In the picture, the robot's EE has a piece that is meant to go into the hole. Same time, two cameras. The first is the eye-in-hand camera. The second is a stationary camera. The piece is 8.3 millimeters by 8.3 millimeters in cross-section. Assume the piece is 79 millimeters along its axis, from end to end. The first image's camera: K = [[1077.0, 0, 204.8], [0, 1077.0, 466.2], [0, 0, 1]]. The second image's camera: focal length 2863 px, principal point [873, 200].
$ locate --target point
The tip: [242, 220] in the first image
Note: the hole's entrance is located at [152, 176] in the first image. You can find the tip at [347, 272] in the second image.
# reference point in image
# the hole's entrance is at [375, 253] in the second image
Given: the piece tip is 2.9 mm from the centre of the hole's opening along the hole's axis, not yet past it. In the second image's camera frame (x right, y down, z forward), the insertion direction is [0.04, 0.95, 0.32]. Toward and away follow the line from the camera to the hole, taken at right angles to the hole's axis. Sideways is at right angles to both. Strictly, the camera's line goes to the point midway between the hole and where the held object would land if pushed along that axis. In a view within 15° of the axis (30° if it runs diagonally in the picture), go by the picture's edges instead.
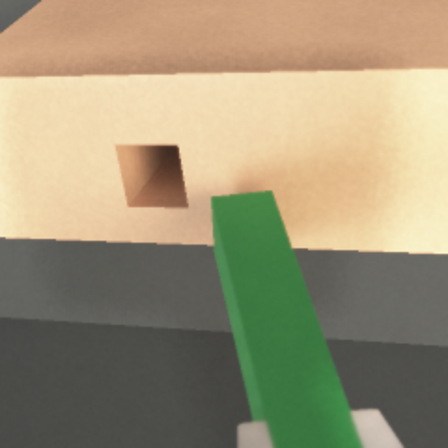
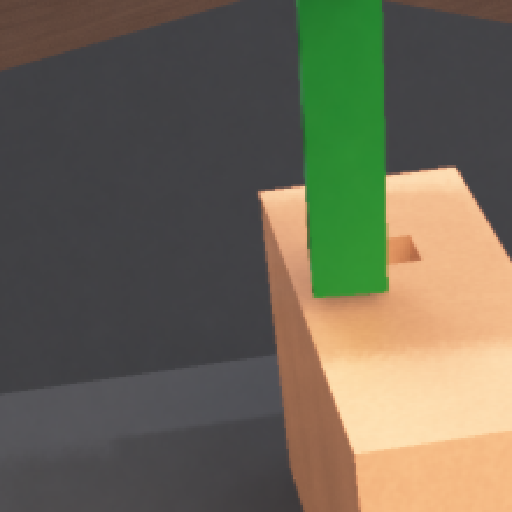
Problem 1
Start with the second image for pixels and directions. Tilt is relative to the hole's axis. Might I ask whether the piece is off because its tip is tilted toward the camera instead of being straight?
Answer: No
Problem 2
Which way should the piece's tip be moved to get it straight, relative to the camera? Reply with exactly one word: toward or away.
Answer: toward
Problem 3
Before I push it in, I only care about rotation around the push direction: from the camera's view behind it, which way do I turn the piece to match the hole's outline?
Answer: Counterclockwise
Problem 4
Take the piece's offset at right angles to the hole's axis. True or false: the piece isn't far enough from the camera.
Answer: True
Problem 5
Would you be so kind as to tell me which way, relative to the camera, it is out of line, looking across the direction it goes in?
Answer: Toward the camera
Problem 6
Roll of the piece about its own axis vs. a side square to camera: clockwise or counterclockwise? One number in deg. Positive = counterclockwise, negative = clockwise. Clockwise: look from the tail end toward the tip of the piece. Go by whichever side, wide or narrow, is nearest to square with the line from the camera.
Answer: 3
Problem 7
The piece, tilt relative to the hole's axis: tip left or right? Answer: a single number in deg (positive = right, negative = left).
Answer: -3
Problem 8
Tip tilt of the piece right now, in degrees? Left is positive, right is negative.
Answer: +3°
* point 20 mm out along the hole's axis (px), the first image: [96, 248]
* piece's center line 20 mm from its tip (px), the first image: [263, 292]
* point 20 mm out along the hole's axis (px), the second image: [359, 90]
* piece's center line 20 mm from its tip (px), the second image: [343, 139]
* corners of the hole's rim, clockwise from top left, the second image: [330, 246], [409, 235], [422, 260], [340, 271]
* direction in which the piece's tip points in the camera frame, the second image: [-0.10, 0.73, 0.67]
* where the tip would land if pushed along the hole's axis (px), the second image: [350, 296]
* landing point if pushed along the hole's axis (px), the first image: [248, 210]
